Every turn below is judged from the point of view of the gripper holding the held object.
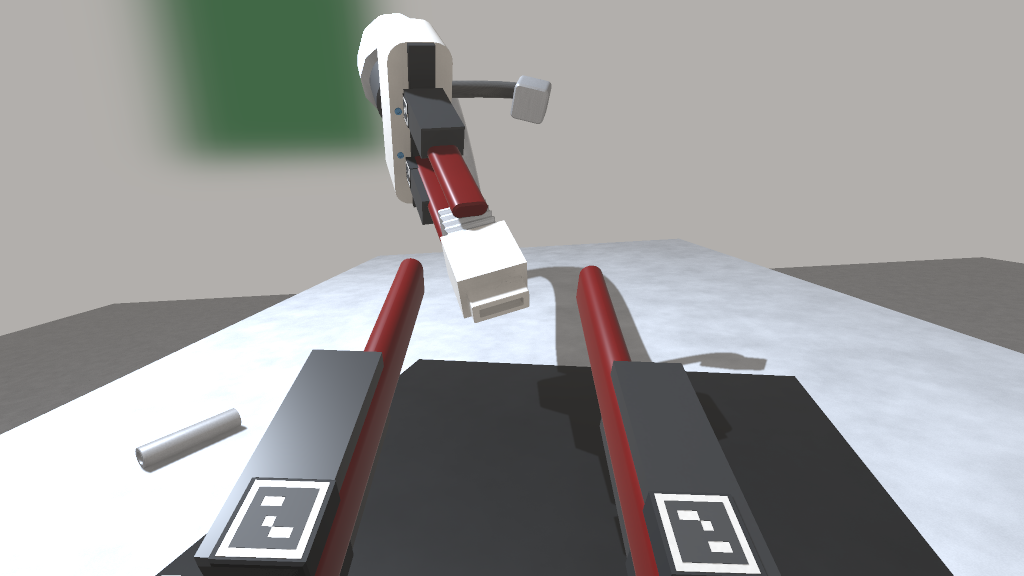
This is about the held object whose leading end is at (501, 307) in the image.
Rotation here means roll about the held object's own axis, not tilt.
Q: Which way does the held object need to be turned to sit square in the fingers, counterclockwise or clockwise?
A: Counterclockwise
